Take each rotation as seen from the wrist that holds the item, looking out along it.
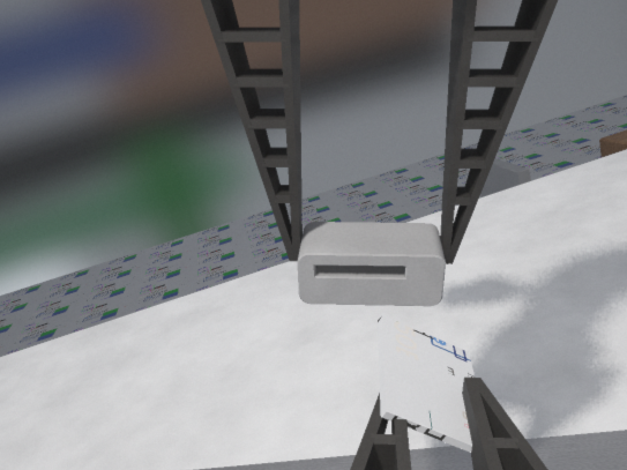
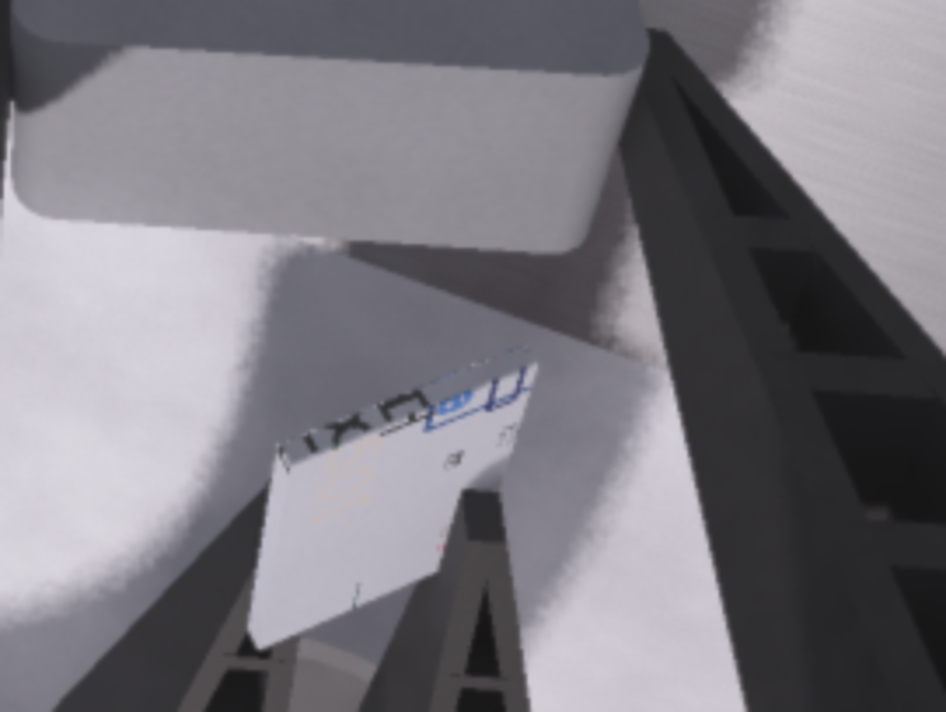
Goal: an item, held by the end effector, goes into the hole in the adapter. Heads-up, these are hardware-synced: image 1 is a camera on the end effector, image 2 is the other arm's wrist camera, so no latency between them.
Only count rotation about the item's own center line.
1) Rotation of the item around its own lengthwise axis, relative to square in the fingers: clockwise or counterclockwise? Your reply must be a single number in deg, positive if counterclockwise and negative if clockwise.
-27
